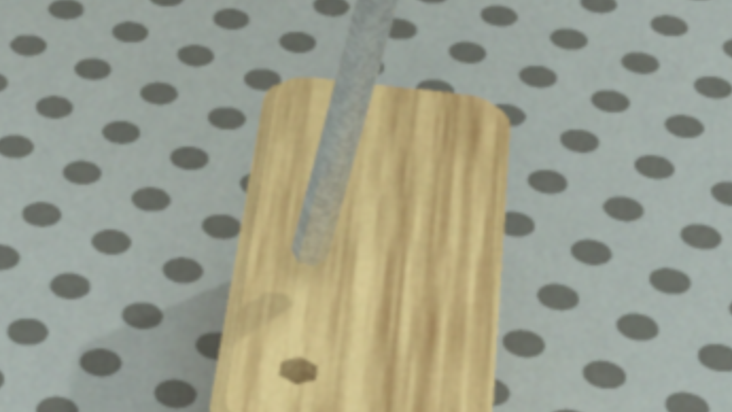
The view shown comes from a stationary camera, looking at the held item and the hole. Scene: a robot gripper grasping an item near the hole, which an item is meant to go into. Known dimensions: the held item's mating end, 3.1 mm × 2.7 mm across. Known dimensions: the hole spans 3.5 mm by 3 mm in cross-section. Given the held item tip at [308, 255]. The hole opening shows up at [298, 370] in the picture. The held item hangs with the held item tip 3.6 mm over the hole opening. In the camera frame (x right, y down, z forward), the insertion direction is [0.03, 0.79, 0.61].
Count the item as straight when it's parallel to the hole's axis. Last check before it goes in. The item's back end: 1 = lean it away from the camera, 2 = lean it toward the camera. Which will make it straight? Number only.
1
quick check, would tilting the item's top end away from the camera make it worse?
no
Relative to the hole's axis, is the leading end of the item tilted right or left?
left
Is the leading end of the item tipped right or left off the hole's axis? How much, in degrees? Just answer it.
7° left
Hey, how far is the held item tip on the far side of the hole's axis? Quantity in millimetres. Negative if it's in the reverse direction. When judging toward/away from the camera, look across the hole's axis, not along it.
10.7
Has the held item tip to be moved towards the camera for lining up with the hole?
yes
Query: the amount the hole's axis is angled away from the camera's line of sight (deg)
48
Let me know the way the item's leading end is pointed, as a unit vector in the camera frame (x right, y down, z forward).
[-0.07, 0.75, 0.66]
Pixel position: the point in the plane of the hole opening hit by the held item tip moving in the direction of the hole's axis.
[305, 288]
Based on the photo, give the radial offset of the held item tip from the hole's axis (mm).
10.7
